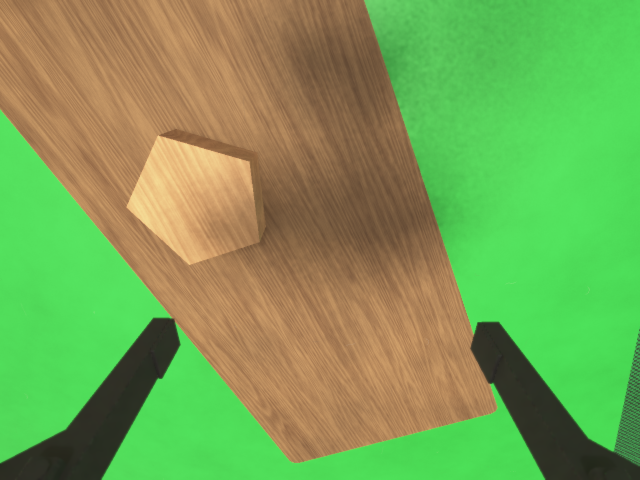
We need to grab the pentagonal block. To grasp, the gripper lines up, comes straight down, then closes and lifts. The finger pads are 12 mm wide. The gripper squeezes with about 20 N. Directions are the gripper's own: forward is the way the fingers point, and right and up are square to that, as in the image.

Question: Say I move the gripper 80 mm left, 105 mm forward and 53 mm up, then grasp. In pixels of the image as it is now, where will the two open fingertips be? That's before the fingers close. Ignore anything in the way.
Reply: (92, 126) and (272, 126)

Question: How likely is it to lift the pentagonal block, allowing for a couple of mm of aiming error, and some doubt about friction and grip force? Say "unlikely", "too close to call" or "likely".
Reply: unlikely
